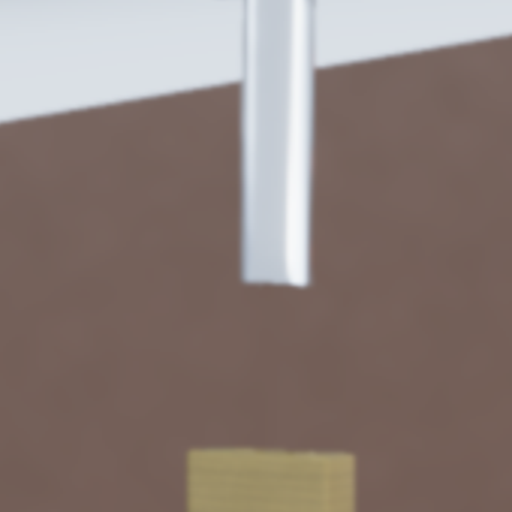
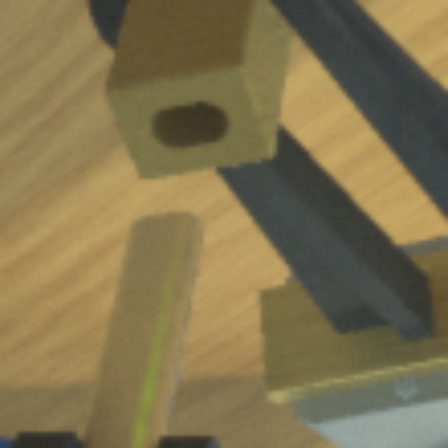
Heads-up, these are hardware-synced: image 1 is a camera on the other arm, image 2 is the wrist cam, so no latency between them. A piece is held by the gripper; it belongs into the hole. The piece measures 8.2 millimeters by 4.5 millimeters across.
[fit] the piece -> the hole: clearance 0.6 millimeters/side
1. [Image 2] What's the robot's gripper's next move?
It's lined up and straight, so guide it straight in.
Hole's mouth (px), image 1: (273, 452)
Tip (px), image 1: (276, 284)
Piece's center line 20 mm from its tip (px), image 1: (278, 107)
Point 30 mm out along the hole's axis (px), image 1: (276, 194)
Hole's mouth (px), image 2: (189, 125)
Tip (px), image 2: (167, 230)
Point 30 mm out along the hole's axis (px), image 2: (154, 291)
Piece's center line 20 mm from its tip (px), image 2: (141, 354)
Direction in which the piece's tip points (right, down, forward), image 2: [-0.02, -0.71, 0.71]
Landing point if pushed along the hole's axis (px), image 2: (190, 125)
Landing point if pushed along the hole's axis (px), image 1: (274, 452)
